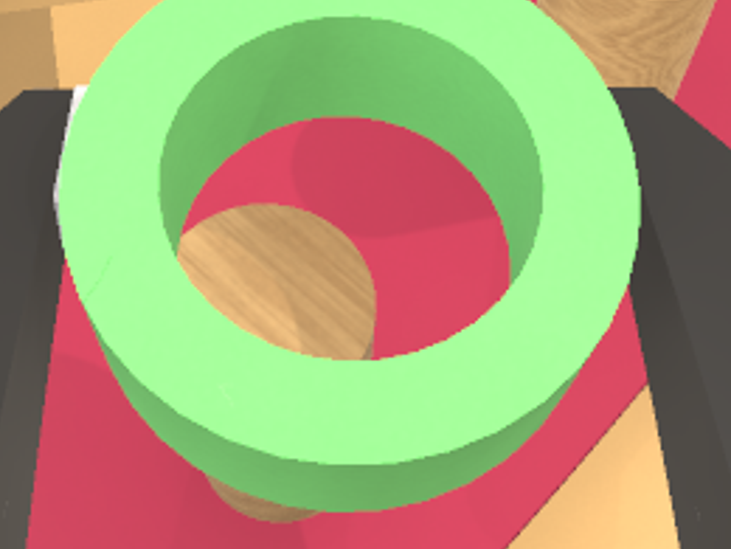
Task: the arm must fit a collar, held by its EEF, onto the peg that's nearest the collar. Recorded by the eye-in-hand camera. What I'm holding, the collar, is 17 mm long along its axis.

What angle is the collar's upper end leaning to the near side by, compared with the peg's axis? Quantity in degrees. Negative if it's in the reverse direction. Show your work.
If it were straight, the collar would be seen about 24° from end-on
It's seen about 23° from end-on
Its upper end leans 24 - 23 = 1° to the near side, so its leading end points to the far side
Answer: 1

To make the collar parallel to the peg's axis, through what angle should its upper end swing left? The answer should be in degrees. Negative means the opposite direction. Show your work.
Leading end at (344, 261)
10 mm back along its center line: (348, 215)
If it were straight, that would be at (345, 214)
The difference has a component of 2.8 px right
At about 11.63 px/mm, that's 2.8 / 11.63 = 0.2 mm
Its upper end leans asin(0.2 / 10) = 1° that way, so its leading end points left
Answer: 1

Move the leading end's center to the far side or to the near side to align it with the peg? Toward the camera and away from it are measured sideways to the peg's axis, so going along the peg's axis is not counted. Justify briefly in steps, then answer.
Leading end at (344, 261), peg at (262, 305)
Gap along the axis ≈ 11.2 mm
Pushed straight on, it lands at (343, 306)
Its miss has a component of 6.0 px to the near side
Scale that way ≈ 9.14 px/mm
Offset = 6.0 / 9.14 = 0.7 mm
Answer: Far side

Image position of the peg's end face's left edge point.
(149, 310)

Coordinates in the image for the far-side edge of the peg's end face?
(258, 204)

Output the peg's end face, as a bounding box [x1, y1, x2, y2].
[150, 204, 375, 412]

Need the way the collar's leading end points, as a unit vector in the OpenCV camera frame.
[0.00, 0.48, 0.88]

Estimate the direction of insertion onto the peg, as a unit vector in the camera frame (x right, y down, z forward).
[0.03, 0.49, 0.87]

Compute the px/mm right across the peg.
9.8
